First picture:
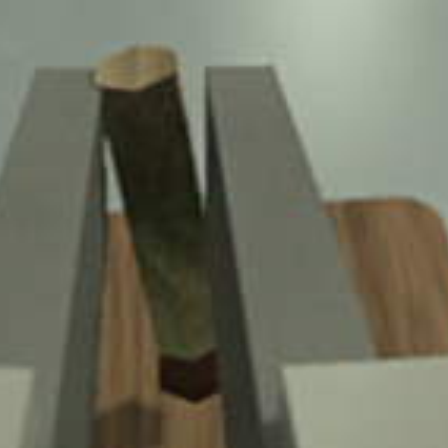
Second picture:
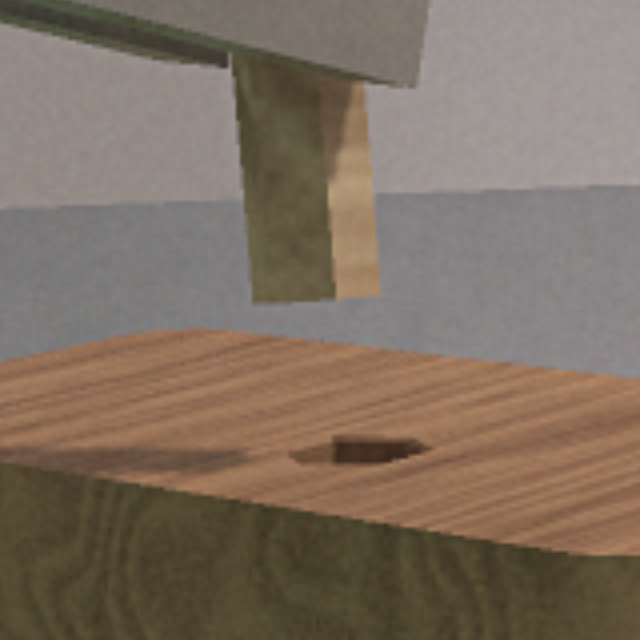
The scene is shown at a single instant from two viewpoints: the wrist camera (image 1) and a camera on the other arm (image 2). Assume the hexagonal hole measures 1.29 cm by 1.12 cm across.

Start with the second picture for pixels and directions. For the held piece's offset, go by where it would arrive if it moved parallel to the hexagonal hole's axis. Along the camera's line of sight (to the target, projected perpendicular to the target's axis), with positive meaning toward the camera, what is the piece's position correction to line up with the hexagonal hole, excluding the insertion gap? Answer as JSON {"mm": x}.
{"mm": -2.7}

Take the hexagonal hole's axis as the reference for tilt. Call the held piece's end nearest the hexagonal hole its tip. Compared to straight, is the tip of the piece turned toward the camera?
Yes

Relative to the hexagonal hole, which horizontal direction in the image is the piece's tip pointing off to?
Right

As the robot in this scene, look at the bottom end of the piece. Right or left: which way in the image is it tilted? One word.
right
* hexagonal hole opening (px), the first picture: (193, 370)
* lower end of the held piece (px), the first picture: (191, 333)
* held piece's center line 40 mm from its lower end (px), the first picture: (141, 97)
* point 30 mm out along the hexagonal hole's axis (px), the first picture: (188, 231)
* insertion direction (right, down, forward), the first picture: [0.06, 0.87, 0.48]
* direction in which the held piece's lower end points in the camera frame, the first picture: [0.18, 0.90, 0.40]
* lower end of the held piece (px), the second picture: (316, 300)
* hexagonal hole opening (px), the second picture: (356, 449)
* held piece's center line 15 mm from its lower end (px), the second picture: (301, 115)
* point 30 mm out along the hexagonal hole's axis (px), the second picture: (339, 89)
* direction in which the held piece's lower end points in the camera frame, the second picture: [0.08, 0.97, 0.24]
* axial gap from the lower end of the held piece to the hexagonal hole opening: 13.3 mm
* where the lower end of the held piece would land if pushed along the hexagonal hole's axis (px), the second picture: (324, 457)
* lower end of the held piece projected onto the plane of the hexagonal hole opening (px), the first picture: (192, 389)

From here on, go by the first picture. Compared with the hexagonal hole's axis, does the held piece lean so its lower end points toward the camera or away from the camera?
toward

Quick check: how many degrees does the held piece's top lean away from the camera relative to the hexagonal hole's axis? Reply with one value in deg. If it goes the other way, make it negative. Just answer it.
5

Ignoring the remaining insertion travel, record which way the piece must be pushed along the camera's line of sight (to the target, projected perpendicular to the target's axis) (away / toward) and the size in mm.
Away, 3.8 mm

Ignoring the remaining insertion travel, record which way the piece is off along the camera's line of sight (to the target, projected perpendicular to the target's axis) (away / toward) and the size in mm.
Toward, 3.8 mm
